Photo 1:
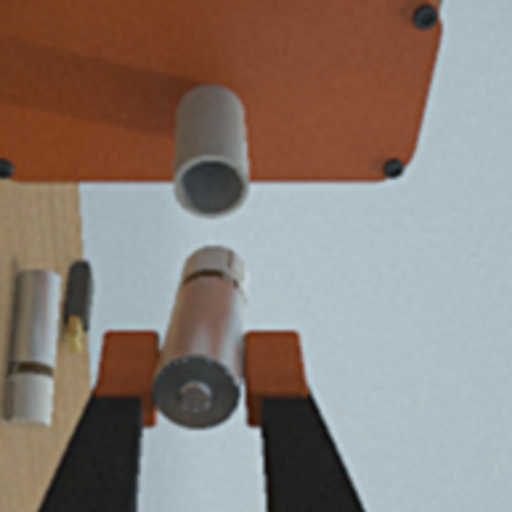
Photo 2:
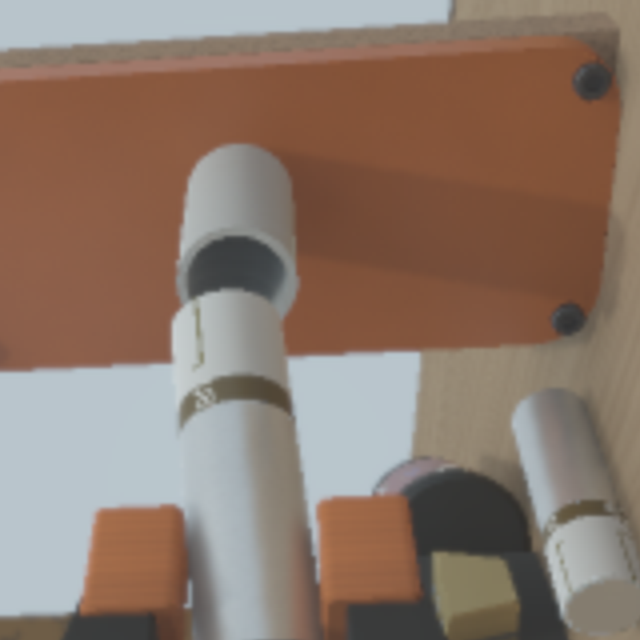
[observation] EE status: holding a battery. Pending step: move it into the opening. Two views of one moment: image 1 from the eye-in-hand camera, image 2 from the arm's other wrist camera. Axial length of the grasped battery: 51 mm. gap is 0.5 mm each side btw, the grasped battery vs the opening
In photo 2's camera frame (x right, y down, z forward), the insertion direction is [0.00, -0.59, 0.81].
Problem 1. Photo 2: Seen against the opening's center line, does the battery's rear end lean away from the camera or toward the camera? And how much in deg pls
18° away
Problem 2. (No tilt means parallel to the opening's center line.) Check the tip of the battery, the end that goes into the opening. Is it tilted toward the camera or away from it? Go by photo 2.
Toward the camera
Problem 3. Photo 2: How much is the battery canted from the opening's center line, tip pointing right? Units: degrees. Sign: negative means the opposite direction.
-6
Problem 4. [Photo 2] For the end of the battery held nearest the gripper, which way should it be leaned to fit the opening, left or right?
left
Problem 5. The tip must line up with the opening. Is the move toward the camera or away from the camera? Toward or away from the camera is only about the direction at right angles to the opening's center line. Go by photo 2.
away
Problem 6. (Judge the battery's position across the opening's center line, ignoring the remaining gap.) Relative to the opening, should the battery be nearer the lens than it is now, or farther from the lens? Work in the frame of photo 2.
Farther
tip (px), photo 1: (214, 275)
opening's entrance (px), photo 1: (211, 188)
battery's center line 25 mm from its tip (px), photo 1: (206, 325)
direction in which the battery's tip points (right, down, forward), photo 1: [0.08, -0.44, 0.90]
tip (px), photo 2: (226, 327)
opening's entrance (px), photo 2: (237, 283)
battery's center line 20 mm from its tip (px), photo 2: (239, 450)
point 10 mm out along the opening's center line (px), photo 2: (236, 314)
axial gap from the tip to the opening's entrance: 2.44 cm
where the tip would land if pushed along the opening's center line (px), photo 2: (230, 247)
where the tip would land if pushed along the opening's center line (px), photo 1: (213, 208)
